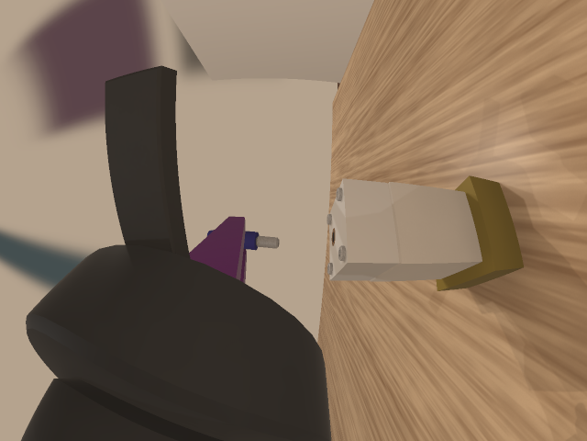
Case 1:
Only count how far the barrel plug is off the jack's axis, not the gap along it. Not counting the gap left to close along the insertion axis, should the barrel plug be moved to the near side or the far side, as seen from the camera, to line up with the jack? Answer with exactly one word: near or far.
far
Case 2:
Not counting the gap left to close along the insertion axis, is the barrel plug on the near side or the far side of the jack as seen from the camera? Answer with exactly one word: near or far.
near
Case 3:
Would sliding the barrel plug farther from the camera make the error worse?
No
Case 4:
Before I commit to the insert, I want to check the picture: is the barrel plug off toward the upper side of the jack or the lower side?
It's off toward the lower side in the picture.
